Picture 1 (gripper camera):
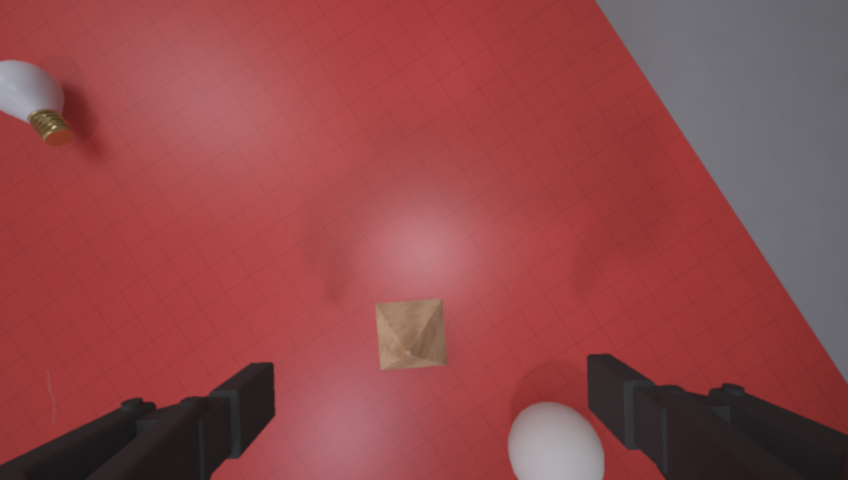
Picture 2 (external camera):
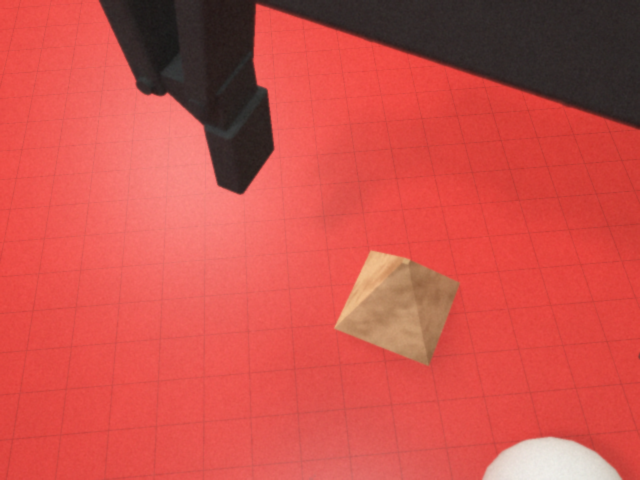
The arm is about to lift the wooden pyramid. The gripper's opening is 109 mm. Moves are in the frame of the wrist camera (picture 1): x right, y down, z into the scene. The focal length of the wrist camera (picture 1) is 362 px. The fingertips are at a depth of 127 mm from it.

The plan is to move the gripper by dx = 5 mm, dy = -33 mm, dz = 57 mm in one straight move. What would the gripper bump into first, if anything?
The table

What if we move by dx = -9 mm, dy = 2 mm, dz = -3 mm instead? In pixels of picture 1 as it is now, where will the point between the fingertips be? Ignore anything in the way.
(403, 394)

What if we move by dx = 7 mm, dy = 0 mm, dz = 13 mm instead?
(449, 372)

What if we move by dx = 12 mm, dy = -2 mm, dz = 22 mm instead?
(458, 358)

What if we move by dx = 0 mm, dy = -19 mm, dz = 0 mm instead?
(431, 331)

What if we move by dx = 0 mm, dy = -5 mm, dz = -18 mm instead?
(431, 392)
